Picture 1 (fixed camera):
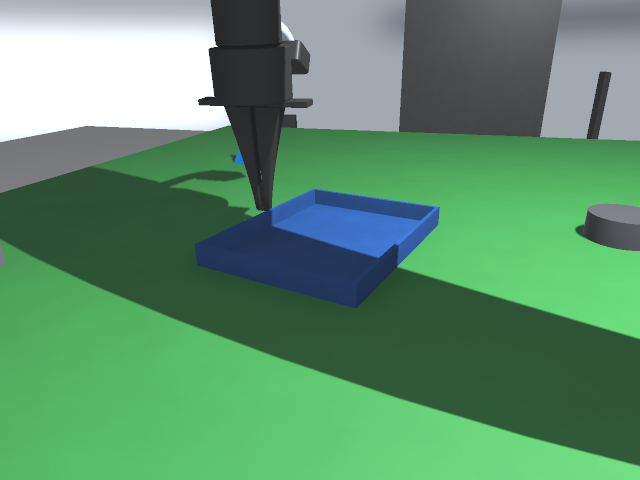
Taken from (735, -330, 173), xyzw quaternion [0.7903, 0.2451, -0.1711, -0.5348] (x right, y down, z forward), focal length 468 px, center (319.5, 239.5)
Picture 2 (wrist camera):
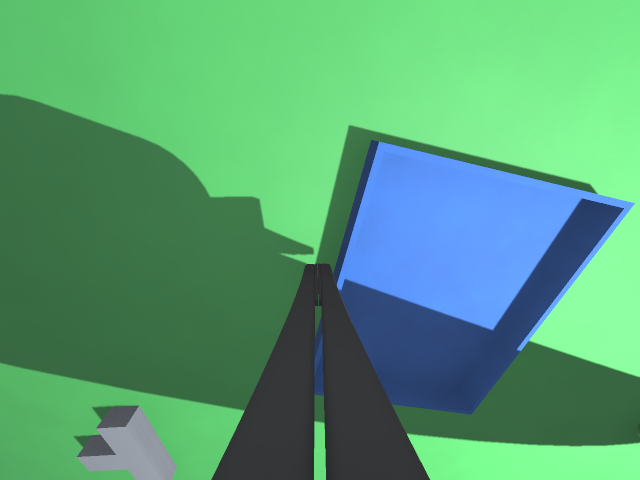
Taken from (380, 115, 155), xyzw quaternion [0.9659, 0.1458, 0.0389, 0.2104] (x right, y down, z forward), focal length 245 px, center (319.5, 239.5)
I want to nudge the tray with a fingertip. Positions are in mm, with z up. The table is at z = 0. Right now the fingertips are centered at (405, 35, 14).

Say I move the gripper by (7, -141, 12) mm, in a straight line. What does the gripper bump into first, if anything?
Nothing

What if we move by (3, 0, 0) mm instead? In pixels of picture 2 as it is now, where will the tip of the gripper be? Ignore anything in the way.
(322, 267)

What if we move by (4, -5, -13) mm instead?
(320, 264)

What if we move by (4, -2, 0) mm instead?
(321, 270)
